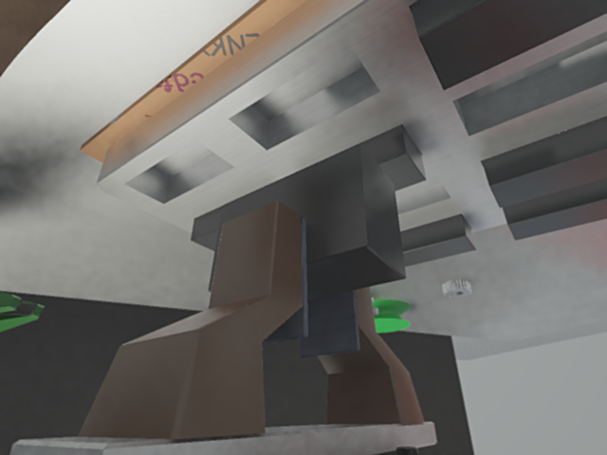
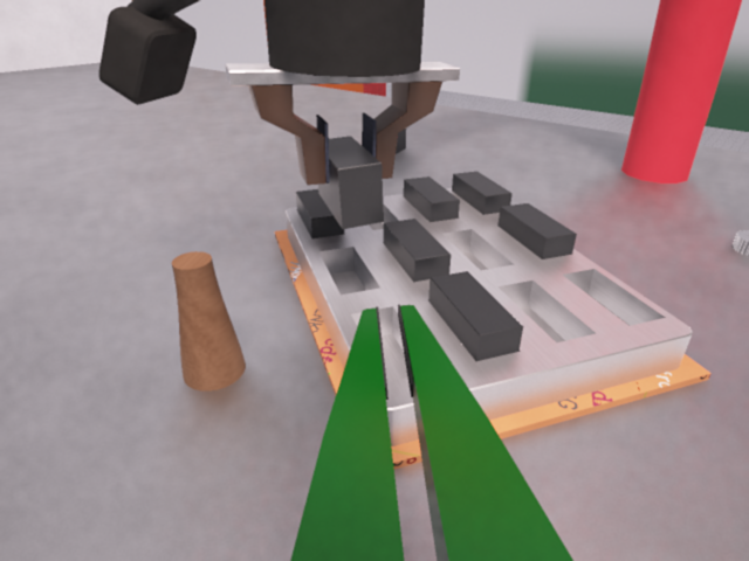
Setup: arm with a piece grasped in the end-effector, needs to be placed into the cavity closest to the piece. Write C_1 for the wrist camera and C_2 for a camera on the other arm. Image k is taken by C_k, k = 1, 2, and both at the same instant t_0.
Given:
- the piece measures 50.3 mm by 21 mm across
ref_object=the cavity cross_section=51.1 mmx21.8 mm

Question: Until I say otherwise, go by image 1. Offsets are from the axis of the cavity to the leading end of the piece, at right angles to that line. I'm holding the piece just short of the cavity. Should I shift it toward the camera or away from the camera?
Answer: I should shift it toward the camera.
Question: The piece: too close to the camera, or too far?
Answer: Too far
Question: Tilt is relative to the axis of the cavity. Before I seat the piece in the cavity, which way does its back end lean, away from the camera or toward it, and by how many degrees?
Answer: Toward the camera, by 2 degrees.
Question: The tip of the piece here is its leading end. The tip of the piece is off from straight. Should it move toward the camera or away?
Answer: toward
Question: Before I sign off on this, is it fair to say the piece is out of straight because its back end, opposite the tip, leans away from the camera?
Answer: No
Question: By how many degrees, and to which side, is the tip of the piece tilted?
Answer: 2° to the right
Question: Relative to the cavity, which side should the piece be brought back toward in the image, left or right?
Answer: Left
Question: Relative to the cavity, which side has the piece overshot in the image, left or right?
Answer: Right
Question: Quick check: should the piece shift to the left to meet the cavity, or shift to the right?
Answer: It should shift to the left.
